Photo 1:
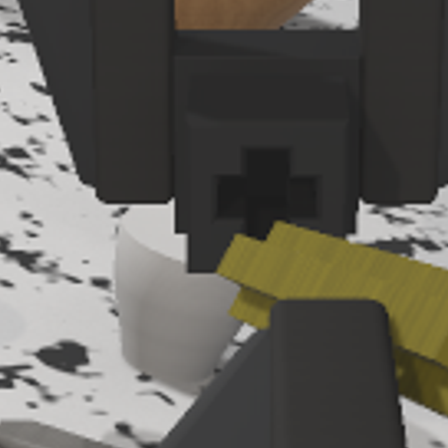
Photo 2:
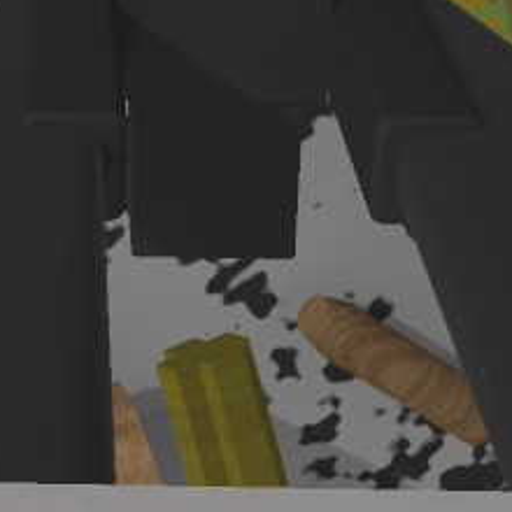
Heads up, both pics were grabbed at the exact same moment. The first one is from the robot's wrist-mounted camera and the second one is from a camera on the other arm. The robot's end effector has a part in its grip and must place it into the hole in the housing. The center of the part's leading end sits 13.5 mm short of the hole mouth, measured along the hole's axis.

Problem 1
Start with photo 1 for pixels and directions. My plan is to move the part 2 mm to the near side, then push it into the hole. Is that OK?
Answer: No. Swing the part's back end 16.0 degrees left and 13.9 degrees to the far side, pivoting on its tip. Roll it 30.9 degrees counterclockwise, as seen from its back end. Then make that move, and guide it straight in.
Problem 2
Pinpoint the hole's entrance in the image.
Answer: (267, 199)
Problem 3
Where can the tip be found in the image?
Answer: (270, 277)
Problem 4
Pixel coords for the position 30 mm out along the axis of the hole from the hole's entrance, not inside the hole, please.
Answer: (268, 337)
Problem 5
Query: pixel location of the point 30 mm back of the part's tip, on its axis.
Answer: (402, 326)
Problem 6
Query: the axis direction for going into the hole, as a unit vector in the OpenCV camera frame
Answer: [0.04, -0.35, 0.94]
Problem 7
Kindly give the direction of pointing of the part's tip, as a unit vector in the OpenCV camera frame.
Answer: [-0.23, -0.11, 0.97]
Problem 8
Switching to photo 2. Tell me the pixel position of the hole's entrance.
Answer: (206, 222)
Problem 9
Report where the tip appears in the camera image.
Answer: (201, 351)
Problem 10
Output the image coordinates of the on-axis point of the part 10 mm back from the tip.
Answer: (231, 458)
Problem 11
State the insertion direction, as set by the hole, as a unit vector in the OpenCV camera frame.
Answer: [0.00, -0.95, -0.30]
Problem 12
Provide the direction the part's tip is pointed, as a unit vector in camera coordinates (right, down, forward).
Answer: [-0.27, -0.96, -0.04]
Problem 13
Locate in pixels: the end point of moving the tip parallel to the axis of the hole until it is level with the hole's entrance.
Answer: (207, 213)
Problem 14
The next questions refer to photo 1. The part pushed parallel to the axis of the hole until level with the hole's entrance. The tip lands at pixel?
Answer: (269, 219)
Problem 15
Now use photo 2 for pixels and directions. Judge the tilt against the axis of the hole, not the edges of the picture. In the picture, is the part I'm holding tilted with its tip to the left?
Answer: Yes
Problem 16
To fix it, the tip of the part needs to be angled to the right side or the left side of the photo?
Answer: It needs to be angled to the right side.
